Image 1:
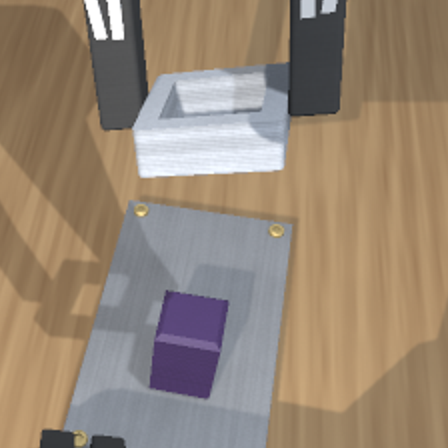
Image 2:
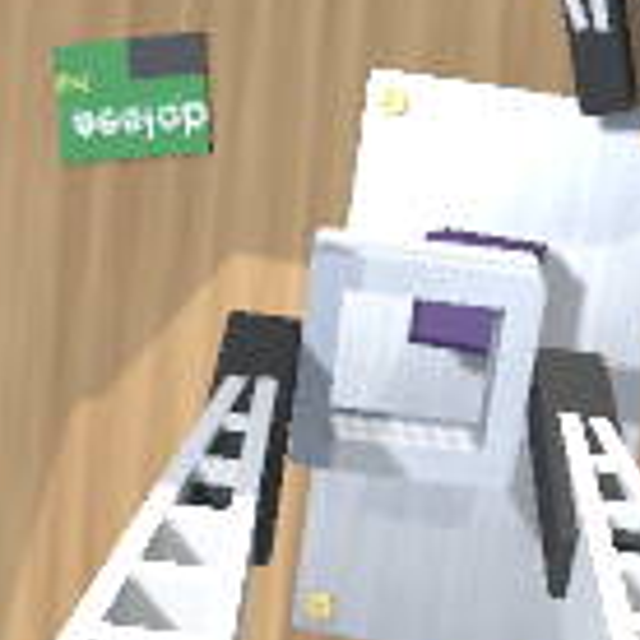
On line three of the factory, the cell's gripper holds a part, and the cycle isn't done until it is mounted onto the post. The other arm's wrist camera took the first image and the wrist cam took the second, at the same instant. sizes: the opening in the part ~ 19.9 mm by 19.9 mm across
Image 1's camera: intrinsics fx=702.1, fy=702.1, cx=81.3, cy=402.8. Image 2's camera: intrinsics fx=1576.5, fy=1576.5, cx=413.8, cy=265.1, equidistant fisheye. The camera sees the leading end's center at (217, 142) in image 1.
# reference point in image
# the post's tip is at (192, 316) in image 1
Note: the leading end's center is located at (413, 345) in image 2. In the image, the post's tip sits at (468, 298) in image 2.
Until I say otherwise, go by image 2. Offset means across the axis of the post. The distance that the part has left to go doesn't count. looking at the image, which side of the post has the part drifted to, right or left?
right
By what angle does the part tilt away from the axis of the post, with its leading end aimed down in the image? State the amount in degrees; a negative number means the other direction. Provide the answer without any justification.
-15
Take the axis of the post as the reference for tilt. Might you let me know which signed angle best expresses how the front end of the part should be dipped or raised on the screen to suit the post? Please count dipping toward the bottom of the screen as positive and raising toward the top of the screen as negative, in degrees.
+15°
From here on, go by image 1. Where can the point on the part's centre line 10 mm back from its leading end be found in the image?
(215, 95)
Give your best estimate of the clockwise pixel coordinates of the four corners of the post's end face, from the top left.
(170, 291), (223, 300), (216, 342), (161, 333)
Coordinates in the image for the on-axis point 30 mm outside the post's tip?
(206, 241)
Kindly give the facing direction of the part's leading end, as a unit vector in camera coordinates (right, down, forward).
[0.18, 0.72, 0.67]
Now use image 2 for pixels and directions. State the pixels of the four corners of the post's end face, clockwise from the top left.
(430, 245), (520, 260), (506, 351), (416, 335)
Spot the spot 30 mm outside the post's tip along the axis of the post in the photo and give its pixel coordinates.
(439, 315)
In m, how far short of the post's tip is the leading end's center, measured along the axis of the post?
0.0580 m
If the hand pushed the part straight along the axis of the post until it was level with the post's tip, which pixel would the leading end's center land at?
(474, 306)
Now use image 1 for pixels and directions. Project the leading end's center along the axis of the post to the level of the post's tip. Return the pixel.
(189, 312)
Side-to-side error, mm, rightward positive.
-1.2 mm
